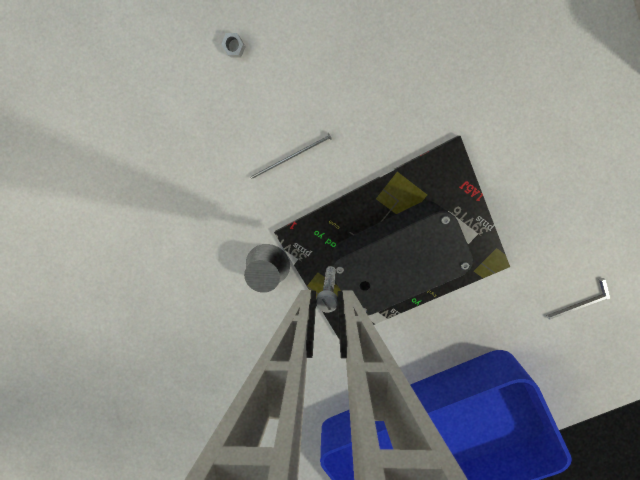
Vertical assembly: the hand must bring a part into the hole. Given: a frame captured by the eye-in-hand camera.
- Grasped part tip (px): (330,270)
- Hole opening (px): (364,285)
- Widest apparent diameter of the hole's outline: 11 px
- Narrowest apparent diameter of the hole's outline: 9 px
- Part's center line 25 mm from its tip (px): (327,299)
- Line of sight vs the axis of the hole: 28°
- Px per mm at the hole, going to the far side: 1.6
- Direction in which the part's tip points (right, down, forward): [0.10, -0.42, 0.90]
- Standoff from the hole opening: 7.2 mm
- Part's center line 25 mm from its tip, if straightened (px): (330,294)
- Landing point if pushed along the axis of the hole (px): (331,264)

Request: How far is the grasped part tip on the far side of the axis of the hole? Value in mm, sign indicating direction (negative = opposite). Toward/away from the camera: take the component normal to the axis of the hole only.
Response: -14.6

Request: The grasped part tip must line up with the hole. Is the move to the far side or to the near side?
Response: Far side

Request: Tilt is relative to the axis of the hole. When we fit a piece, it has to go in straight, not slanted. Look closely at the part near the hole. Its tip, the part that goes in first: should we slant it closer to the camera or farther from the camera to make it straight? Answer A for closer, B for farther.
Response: B

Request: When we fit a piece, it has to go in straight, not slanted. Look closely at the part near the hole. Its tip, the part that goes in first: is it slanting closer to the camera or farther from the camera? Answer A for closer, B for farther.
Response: A

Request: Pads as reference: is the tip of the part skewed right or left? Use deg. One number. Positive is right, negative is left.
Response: 4

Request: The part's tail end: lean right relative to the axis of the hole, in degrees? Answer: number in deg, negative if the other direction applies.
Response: -4

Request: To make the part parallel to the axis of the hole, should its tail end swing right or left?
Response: Right
